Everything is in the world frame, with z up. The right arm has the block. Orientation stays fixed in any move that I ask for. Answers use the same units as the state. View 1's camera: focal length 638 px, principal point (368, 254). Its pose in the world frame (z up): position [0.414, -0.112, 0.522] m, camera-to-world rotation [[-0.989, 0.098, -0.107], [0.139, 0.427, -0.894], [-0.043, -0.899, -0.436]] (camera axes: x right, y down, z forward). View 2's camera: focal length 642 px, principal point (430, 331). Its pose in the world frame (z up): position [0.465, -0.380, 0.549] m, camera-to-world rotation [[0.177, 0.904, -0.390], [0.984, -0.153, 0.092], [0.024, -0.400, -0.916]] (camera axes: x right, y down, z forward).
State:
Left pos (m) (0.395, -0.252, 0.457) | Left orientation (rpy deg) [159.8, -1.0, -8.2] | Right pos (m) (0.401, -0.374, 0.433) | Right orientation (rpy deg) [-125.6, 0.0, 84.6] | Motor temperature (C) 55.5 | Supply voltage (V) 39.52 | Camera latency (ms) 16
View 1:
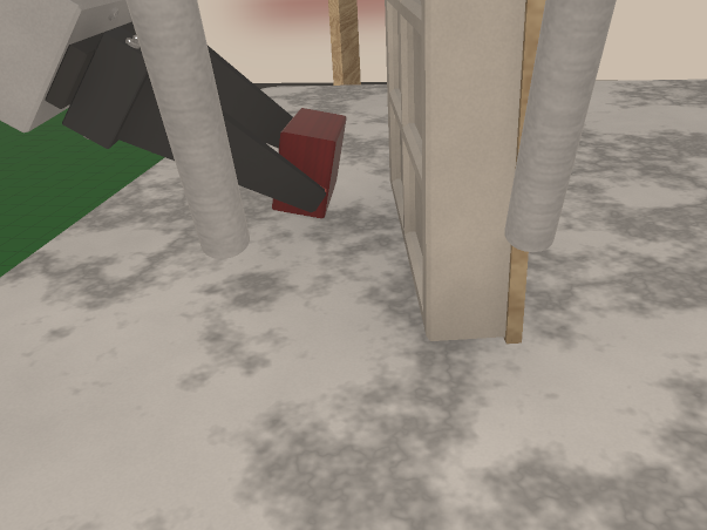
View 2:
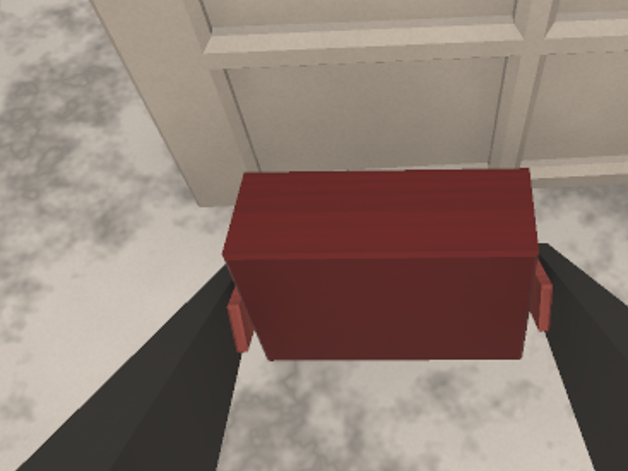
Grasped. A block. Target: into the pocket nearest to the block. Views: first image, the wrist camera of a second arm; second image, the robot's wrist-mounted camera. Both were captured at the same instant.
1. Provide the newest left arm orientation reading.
[159.8, -1.0, -8.2]
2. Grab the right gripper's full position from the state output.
(0.401, -0.374, 0.433)
